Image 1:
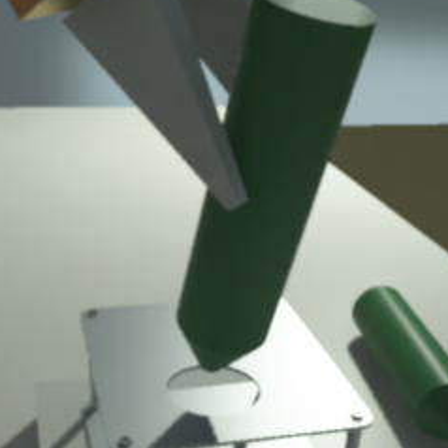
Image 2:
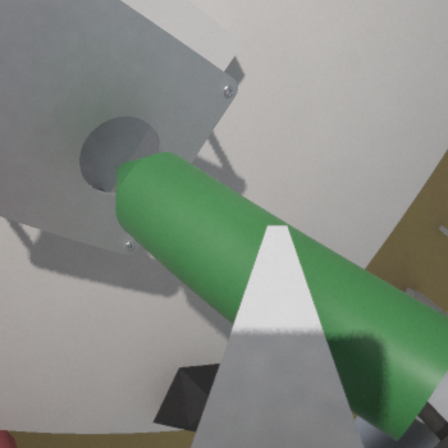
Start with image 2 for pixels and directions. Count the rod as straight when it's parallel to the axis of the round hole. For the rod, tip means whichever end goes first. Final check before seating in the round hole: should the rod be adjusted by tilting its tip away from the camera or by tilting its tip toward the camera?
It should be adjusted by tilting its tip 7° away from the camera.
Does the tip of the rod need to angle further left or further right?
Further right
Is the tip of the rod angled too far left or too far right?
Too far left
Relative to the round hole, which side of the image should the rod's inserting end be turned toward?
Right
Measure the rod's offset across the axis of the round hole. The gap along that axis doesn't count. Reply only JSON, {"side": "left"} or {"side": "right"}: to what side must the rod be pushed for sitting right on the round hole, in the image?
{"side": "right"}
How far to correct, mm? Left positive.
-1.8 mm
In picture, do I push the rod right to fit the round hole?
Yes
